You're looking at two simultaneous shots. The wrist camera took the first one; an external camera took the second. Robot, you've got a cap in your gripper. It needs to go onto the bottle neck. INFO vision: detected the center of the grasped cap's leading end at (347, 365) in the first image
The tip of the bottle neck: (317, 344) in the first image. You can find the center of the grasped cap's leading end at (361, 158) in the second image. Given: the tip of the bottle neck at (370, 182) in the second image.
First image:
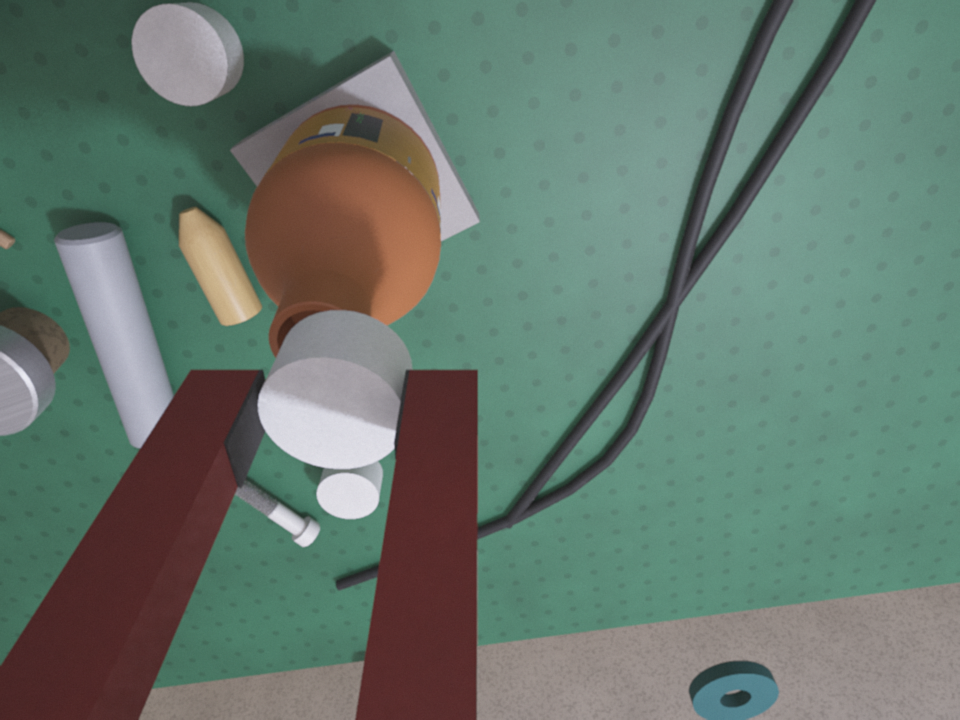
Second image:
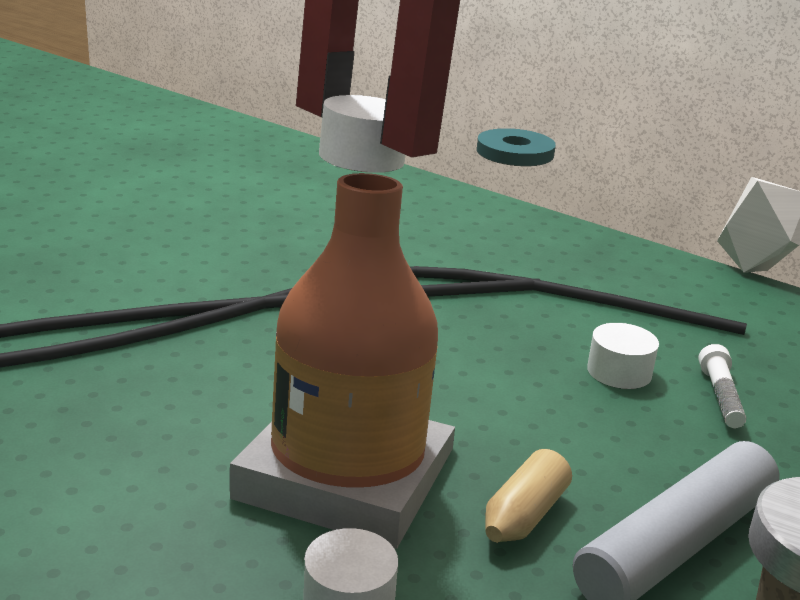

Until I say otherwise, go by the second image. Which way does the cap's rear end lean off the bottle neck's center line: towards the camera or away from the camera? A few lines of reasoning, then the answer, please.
Leading end at (361, 158)
10 mm back along its center line: (365, 126)
If it were straight, that would be at (364, 125)
The difference has a component of 0.3 px towards the camera
At about 0.78 px/mm, that's 0.3 / 0.78 = 0.4 mm
Its rear end leans asin(0.4 / 10) = 2° that way, so its leading end points away from the camera
So: towards

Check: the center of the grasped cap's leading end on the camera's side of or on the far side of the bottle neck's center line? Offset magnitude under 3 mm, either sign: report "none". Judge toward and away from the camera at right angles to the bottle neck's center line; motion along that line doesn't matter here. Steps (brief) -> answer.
The second image: leading end at (361, 158), bottle neck at (370, 182)
The first image: leading end at (347, 365), bottle neck at (317, 344)
Let g be the gap along the axis, d the offset away from the second image's camera, and s the offset to the right in the second image
s ≈ -3.2 mm
In the second image it looks 6.9 mm out along the axis: 0.96 g + 0.28 d = 6.9
In the first image it looks 6.7 mm across the axis (right is positive): 0.93 d - 0.38 s = 6.7
Solving: g = 5.5 mm, d = 5.9 mm
So: far side

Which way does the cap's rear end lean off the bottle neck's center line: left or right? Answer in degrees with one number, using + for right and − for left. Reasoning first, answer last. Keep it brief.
Leading end at (361, 158)
10 mm back along its center line: (365, 126)
If it were straight, that would be at (364, 125)
The difference has a component of 1.3 px right
At about 3.35 px/mm, that's 1.3 / 3.35 = 0.4 mm
Its rear end leans asin(0.4 / 10) = 2° that way, so its leading end points left
So: +2
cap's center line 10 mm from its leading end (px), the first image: (338, 396)
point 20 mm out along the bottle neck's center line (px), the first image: (300, 406)
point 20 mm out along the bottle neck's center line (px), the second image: (375, 116)
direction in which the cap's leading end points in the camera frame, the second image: [-0.13, 0.90, 0.43]
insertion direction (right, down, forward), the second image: [-0.09, 0.92, 0.39]
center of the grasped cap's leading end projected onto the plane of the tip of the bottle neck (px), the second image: (360, 175)
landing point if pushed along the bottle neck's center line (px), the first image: (350, 350)
